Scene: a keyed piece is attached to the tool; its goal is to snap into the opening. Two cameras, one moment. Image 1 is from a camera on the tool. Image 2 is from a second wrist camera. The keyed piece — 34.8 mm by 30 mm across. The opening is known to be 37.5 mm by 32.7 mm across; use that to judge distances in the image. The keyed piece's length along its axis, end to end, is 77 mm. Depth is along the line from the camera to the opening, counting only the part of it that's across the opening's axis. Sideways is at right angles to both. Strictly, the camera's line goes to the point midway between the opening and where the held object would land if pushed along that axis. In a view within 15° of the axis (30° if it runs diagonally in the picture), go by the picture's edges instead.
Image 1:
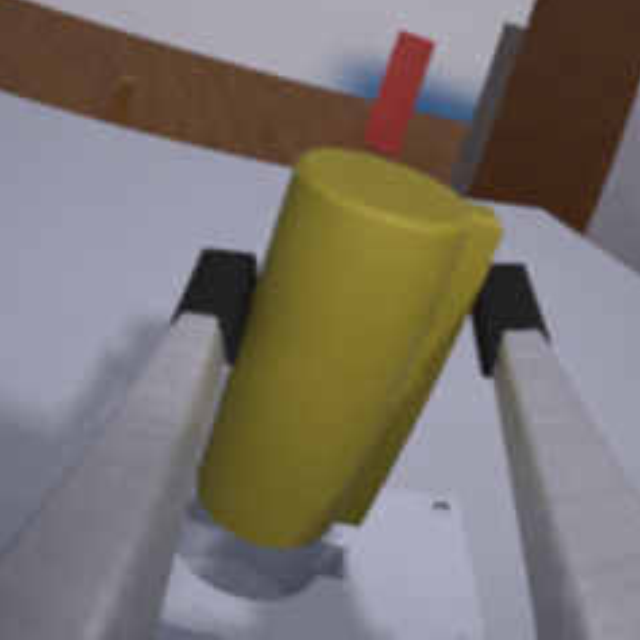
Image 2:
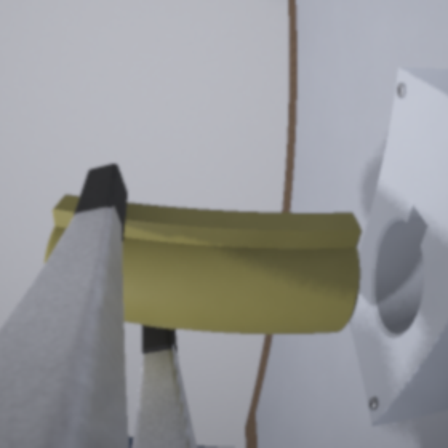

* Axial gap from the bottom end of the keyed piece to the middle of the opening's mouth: 15.6 mm
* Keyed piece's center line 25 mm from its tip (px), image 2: (252, 279)
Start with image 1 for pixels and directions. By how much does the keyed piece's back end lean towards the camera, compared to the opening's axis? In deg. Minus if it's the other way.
0
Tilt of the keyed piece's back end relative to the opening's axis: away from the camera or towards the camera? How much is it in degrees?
0°
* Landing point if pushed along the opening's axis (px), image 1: (250, 535)
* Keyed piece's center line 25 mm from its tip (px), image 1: (297, 420)
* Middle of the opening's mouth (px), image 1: (250, 539)
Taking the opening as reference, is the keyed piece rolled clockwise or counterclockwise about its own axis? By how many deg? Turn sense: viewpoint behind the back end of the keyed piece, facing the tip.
0°
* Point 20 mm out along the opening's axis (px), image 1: (270, 489)
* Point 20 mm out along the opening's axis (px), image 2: (327, 282)
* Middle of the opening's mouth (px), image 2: (394, 277)
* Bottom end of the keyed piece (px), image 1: (266, 497)
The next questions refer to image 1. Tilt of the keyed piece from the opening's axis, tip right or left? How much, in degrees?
0°
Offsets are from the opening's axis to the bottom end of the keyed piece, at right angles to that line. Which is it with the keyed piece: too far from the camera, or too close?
Too far from the camera, 1.2 mm.
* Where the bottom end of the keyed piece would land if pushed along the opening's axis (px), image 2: (392, 275)
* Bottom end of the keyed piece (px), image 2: (342, 279)
